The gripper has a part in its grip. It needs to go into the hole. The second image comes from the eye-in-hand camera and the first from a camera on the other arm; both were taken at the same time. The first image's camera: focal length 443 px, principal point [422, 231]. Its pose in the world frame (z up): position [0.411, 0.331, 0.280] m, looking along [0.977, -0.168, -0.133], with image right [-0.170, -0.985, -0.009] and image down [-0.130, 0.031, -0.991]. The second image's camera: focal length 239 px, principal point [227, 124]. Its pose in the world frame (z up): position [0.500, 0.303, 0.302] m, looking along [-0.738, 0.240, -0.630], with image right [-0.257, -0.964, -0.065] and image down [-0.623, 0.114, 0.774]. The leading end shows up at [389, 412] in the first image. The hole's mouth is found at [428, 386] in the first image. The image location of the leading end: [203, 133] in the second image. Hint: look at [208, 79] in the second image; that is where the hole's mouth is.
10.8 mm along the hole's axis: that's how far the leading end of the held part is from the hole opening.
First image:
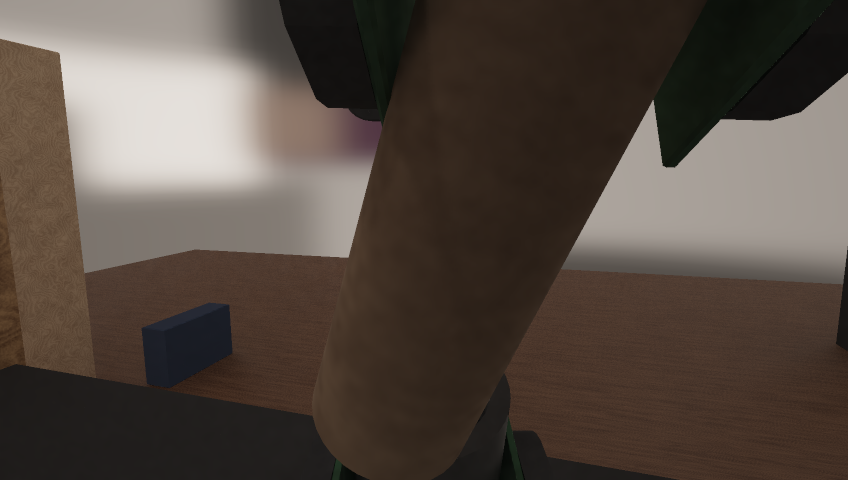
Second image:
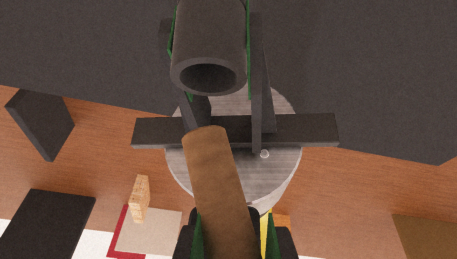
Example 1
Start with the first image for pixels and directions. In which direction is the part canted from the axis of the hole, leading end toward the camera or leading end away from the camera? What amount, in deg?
2° away

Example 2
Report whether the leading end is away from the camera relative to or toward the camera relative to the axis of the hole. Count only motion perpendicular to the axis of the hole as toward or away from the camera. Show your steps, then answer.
The first image: leading end at [389, 412], hole at [428, 386]
The second image: leading end at [203, 133], hole at [208, 79]
Let g be the gap along the axis, d the offset away from the first image's camera, and s the offset to the right in the first image
s ≈ -3.9 mm
In the first image it looks -2.2 mm out along the axis: 0.68 g + 0.73 d + 0.04 s = -2.2
In the second image it looks 15.9 mm out along the axis: 0.87 g - 0.48 d - 0.11 s = 15.9
Solving: g = 10.7 mm, d = -12.8 mm
Answer: Toward

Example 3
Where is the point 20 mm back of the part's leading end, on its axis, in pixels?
[468, 212]

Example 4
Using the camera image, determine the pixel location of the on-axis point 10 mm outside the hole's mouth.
[429, 322]

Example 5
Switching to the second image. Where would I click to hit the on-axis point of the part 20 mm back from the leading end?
[220, 201]

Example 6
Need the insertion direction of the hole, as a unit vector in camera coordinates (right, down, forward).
[0.01, -0.95, 0.32]

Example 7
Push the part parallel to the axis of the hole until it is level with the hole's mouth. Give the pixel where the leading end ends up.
[204, 100]
